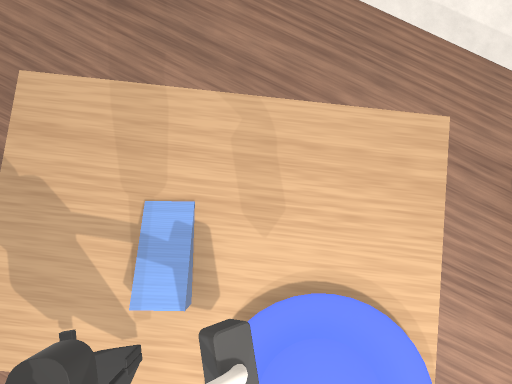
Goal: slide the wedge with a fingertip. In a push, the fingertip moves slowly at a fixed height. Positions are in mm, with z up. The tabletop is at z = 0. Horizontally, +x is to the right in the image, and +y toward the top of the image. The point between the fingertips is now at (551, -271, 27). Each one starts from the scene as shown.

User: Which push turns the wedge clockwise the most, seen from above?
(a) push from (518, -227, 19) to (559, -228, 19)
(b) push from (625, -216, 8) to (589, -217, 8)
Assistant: (b)
